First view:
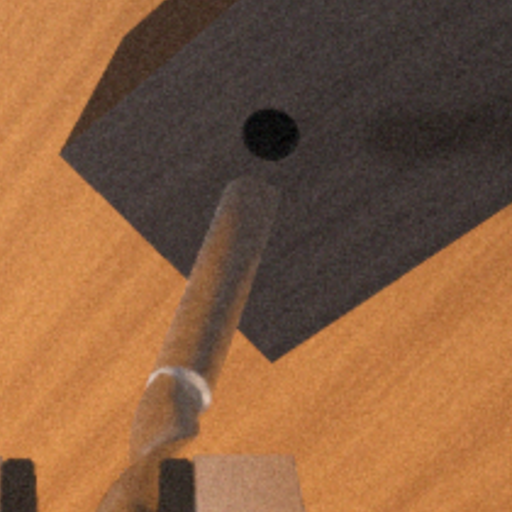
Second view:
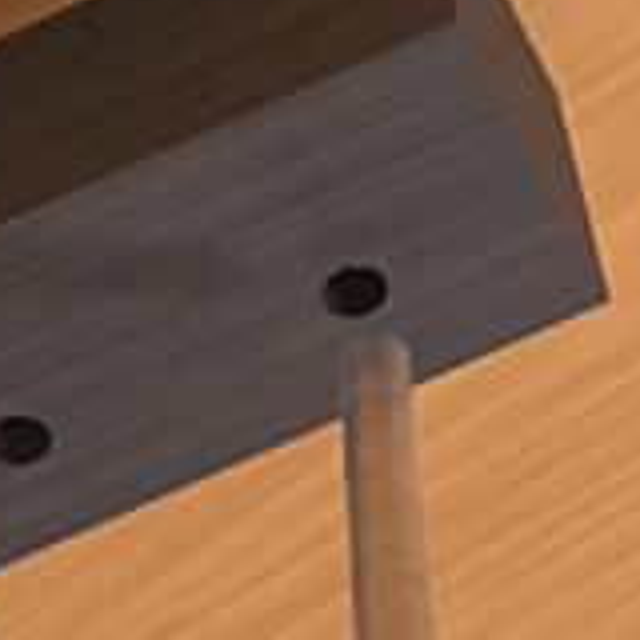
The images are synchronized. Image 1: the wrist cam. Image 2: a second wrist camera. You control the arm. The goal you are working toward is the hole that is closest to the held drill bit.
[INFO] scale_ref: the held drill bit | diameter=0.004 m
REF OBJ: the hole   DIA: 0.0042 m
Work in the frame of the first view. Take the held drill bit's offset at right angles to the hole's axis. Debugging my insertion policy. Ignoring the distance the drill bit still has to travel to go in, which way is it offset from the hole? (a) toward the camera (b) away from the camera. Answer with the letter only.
b
